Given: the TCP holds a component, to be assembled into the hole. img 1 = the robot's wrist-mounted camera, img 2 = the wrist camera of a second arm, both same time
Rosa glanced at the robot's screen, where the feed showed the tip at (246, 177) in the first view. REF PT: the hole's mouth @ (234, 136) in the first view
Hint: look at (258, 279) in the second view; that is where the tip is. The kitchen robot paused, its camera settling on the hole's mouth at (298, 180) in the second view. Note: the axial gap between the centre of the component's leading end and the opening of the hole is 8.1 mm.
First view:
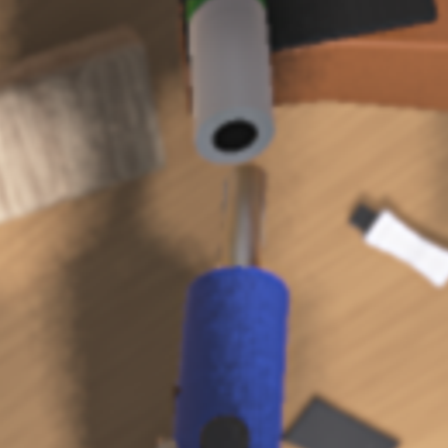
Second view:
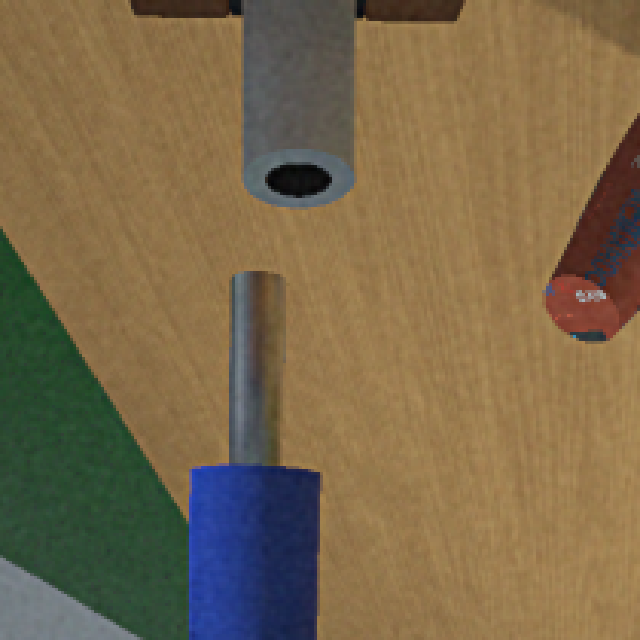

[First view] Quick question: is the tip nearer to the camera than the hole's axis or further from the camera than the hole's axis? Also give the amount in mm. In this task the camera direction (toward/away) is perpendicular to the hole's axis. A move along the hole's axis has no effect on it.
nearer, 3.1 mm
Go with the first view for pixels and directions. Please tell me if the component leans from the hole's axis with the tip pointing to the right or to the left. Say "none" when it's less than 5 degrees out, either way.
right
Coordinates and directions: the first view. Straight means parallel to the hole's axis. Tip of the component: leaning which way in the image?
Right
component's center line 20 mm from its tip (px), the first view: (233, 341)
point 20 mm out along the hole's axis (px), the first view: (245, 291)
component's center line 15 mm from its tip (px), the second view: (255, 475)
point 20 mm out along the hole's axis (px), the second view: (299, 434)
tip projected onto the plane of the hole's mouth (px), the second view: (258, 175)
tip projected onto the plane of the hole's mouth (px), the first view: (241, 115)
